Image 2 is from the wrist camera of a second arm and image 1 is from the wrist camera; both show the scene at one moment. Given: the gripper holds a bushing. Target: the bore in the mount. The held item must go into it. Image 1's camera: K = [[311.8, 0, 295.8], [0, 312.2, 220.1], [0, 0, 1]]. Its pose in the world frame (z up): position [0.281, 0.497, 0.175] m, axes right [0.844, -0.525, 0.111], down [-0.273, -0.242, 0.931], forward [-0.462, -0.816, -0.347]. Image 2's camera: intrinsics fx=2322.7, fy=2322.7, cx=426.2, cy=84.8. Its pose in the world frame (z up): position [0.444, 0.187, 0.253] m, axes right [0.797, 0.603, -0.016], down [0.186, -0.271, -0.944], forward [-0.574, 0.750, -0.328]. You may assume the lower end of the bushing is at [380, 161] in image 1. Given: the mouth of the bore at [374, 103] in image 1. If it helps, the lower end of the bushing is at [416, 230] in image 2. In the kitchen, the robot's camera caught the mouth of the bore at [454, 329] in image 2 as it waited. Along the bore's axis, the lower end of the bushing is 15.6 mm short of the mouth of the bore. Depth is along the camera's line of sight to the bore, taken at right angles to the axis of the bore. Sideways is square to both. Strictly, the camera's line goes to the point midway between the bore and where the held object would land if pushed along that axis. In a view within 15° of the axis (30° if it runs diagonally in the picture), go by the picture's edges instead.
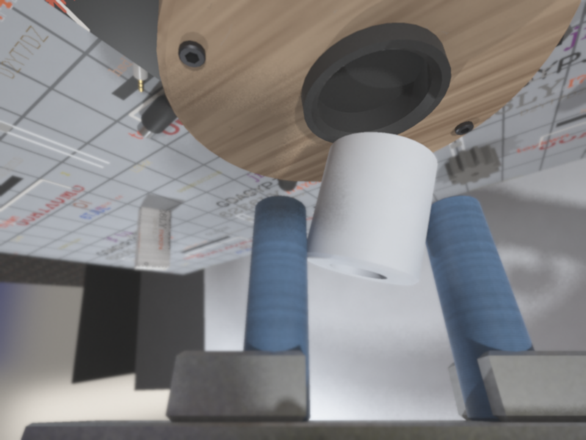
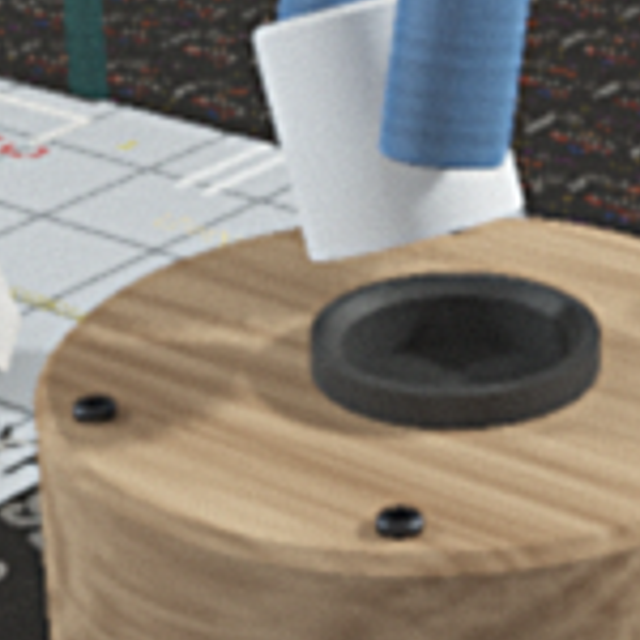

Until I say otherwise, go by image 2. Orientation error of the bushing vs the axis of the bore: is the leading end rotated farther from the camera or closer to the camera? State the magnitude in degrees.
17° closer
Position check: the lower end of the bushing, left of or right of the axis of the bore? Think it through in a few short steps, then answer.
Leading end at [416, 230], bore at [454, 329]
Gap along the axis ≈ 15.6 mm
Pushed straight in, it lands at [418, 335]
Its miss has a component of 36.7 px left
Scale that way ≈ 7.24 px/mm
Offset = 36.7 / 7.24 = 5.1 mm
Final answer: Left
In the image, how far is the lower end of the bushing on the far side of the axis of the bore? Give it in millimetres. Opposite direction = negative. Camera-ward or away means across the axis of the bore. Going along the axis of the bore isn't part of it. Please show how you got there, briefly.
Image 2: leading end at [416, 230], bore at [454, 329]
Image 1: leading end at [380, 161], bore at [374, 103]
Let g be the gap along the axis, d the offset away from image 2's camera, and s the offset to the right in image 2
s ≈ -5.1 mm
In image 2 it looks 13.3 mm out along the axis: 0.91 g + 0.43 d = 13.3
In image 1 it looks 15.4 mm out along the axis: 0.79 g - 0.41 d - 0.45 s = 15.4
Solving: g = 15.6 mm, d = -2.0 mm
Final answer: -2.0
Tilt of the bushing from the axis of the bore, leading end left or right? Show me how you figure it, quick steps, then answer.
Leading end at [416, 230]
30 mm back along its center line: [361, 16]
If it were straight, that would be at [412, 19]
The difference has a component of 52.2 px left
At about 7.51 px/mm, that's 52.2 / 7.51 = 7.0 mm
Its rear end leans asin(7.0 / 30) = 13° that way, so its leading end points right
Final answer: Right
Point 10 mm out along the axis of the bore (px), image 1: [381, 133]
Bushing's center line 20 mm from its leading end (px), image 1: [366, 228]
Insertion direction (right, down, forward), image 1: [-0.11, -0.93, 0.35]
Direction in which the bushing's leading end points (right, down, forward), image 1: [0.25, -0.94, 0.23]
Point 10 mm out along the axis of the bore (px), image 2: [454, 262]
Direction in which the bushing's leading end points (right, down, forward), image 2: [0.25, 0.97, 0.03]
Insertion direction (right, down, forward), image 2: [0.02, 0.94, 0.33]
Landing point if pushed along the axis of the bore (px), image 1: [369, 116]
